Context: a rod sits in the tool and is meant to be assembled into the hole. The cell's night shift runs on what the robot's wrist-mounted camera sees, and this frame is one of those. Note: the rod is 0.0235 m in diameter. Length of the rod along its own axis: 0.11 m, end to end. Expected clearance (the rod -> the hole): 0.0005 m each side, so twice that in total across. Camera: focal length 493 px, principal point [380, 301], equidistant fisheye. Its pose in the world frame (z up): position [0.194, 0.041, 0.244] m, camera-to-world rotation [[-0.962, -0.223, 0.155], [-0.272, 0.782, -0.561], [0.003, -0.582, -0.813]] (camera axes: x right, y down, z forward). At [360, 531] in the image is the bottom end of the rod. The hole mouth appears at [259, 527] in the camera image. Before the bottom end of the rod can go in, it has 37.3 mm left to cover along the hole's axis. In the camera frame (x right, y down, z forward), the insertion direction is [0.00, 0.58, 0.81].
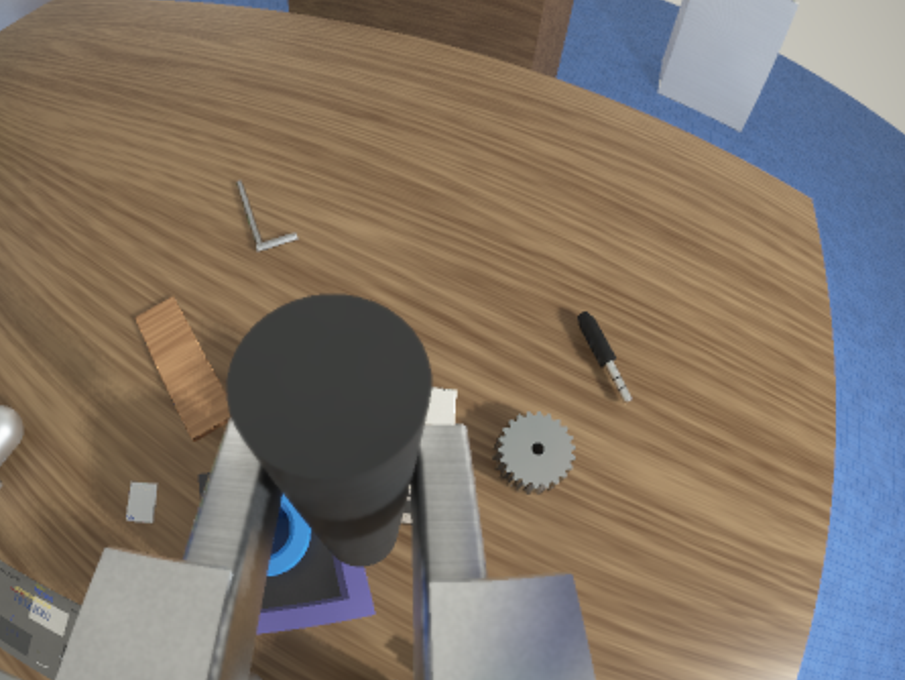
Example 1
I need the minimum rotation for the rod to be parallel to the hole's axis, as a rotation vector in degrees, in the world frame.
[0, 0, 0]
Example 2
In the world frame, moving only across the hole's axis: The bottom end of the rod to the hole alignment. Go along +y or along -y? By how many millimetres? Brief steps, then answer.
Move right ≈ -41.6 mm, along [-0.96, -0.27, 0.00]
Move toward the bottom of the picture ≈ -5.7 mm, along [-0.27, 0.96, 0.00]
y: -41.6 × -0.27 + -5.7 × 0.96 = 5.8 mm
So: +y, 5.8 mm
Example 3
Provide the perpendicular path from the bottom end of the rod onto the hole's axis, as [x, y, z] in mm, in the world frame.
[41.6, 5.8, 0.0]
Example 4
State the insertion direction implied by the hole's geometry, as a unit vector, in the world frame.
[0.00, 0.00, -1.00]
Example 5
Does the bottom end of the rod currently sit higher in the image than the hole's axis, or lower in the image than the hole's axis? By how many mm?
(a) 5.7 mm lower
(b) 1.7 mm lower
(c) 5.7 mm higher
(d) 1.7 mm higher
a
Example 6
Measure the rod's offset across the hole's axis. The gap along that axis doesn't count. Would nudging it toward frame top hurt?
No
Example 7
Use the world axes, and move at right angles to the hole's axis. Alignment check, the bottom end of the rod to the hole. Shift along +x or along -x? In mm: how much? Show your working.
Move right ≈ -41.6 mm, along [-0.96, -0.27, 0.00]
Move toward the bottom of the picture ≈ -5.7 mm, along [-0.27, 0.96, 0.00]
x: -41.6 × -0.96 + -5.7 × -0.27 = 41.5 mm
So: +x, 41.5 mm
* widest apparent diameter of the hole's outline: 59 px
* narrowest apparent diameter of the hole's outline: 58 px
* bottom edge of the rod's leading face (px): [359, 566]
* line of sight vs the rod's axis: 9°
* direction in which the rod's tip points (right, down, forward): [0.00, 0.58, 0.81]
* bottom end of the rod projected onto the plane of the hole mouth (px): [363, 545]
